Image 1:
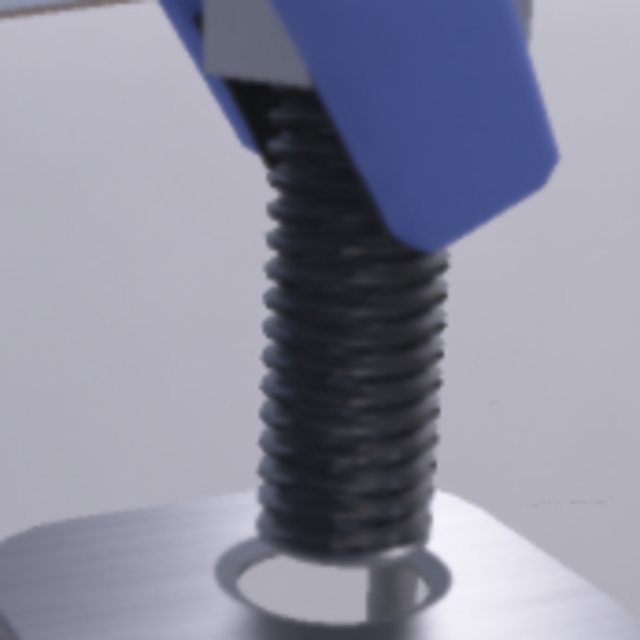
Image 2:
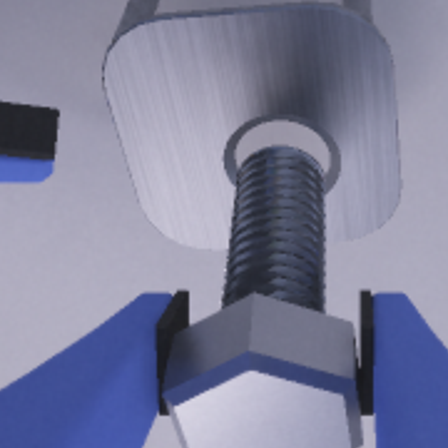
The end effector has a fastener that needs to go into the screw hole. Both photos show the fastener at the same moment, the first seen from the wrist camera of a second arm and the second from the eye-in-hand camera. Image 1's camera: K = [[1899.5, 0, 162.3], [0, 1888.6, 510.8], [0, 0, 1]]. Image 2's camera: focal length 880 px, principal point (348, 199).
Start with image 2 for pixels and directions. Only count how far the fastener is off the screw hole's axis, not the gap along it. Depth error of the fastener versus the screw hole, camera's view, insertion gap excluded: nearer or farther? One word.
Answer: farther
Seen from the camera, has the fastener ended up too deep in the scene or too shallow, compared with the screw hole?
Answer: Too deep
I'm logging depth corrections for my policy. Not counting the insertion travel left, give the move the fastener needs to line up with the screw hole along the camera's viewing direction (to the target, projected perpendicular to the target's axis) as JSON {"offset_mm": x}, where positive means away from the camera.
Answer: {"offset_mm": -1}
